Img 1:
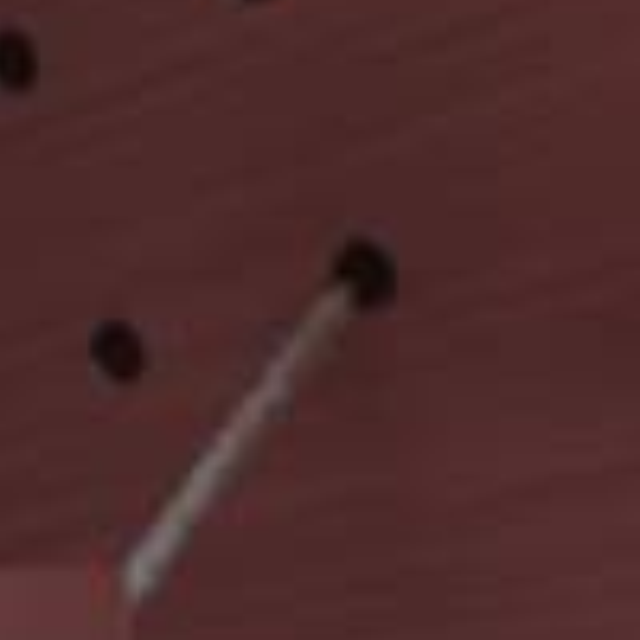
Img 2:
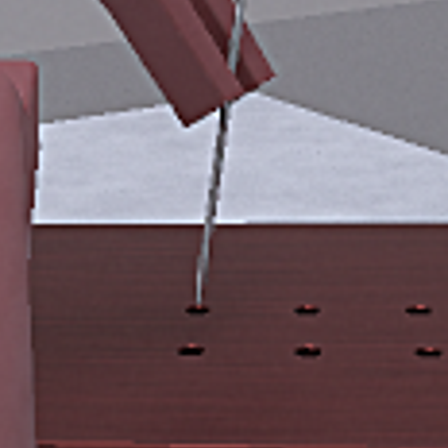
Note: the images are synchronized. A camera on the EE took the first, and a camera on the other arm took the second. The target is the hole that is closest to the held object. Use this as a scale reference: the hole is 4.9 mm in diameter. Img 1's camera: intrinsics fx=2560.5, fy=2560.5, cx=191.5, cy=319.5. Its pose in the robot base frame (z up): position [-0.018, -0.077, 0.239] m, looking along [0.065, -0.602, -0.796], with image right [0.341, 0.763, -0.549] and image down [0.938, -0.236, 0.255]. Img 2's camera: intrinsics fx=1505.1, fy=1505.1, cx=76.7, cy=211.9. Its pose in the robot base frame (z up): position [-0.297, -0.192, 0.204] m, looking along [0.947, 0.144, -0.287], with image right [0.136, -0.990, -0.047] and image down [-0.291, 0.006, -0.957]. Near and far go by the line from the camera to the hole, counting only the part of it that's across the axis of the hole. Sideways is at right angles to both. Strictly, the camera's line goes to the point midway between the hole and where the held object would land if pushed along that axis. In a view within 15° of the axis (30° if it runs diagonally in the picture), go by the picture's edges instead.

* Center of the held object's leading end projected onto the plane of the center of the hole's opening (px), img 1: [360, 279]
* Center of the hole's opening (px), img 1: [361, 277]

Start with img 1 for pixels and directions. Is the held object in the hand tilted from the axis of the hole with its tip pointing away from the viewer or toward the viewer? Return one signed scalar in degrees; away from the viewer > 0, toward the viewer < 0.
-12

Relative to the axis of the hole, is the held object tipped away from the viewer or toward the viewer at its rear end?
Away
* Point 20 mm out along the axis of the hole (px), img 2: [195, 216]
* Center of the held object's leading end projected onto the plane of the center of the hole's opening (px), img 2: [198, 309]

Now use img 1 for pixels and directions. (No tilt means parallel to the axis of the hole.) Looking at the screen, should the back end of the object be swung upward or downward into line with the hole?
upward
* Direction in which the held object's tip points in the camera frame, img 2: [-0.15, 0.99, -0.07]
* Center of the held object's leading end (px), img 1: [352, 283]
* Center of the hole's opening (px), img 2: [197, 309]
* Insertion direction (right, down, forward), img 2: [0.05, 0.96, 0.29]
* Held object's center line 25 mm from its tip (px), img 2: [214, 184]
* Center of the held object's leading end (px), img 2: [198, 304]
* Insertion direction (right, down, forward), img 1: [0.55, -0.26, 0.80]
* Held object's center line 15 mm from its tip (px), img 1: [247, 427]
